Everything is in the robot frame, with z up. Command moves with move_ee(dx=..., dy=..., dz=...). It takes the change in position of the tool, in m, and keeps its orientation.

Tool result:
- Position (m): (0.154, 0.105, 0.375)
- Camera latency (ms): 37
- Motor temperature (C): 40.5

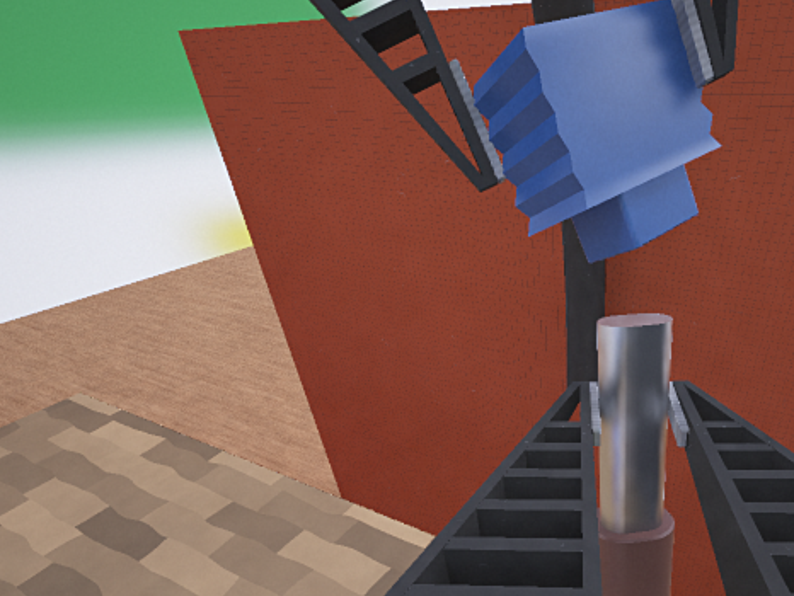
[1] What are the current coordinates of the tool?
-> (0.154, 0.105, 0.375)
